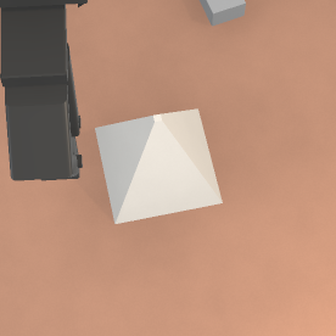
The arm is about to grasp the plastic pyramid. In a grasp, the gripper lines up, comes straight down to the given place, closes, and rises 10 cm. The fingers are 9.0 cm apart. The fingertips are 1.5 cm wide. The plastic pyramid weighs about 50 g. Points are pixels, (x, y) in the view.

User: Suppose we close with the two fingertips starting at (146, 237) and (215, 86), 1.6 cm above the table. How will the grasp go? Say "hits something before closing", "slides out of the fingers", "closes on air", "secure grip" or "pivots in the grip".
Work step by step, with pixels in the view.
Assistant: Way in: clear.
The fingers overlap it by 2.9 cm from their tips.
They meet a corner or a slope.
That's too steep for friction to hold.
Answer: slides out of the fingers
